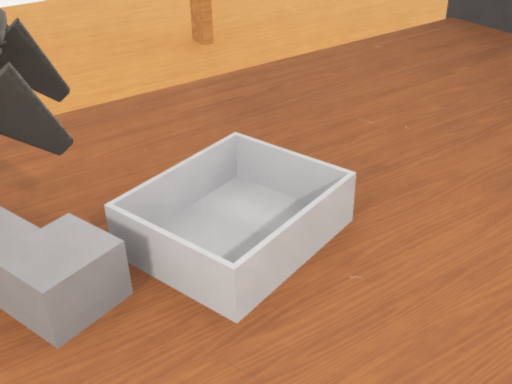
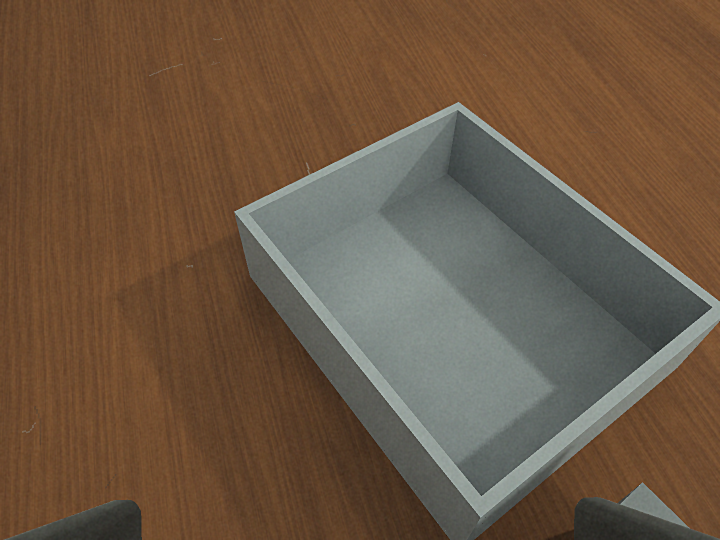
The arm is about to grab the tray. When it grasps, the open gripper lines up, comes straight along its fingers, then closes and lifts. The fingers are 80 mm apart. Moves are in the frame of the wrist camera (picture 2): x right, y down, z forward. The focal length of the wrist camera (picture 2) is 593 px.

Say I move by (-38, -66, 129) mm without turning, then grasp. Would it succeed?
Yes.
